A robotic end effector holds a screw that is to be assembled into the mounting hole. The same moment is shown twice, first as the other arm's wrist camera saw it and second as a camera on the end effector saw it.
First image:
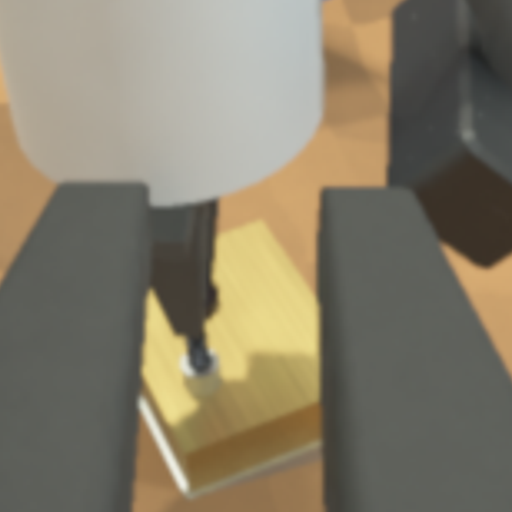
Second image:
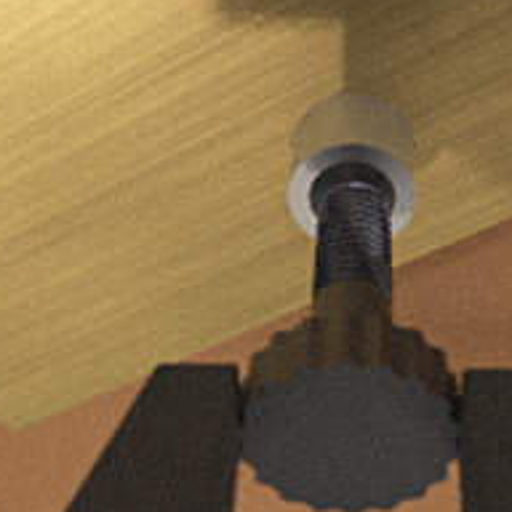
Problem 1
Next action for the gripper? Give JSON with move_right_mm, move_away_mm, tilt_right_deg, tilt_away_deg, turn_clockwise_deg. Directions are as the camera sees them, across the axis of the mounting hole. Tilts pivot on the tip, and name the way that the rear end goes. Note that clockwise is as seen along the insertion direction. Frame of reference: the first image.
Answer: {"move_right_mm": 0.3, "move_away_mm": 0.1, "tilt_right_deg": 0, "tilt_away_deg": 0, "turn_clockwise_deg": 0}
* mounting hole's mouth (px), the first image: (200, 362)
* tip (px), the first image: (198, 359)
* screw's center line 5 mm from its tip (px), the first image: (197, 346)
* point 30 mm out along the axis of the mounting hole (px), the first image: (190, 281)
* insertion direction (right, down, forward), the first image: [0.07, 0.76, 0.65]
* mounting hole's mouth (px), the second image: (352, 198)
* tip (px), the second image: (354, 210)
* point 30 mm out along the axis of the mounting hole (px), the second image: (345, 487)
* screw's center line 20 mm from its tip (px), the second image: (350, 389)
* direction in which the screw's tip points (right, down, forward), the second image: [0.02, -0.68, 0.73]
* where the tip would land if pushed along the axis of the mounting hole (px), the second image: (354, 201)
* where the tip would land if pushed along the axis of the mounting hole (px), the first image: (199, 362)
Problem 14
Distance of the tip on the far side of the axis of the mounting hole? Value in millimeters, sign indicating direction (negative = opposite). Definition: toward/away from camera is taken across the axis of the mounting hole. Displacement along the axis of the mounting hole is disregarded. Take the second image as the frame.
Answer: 0.3
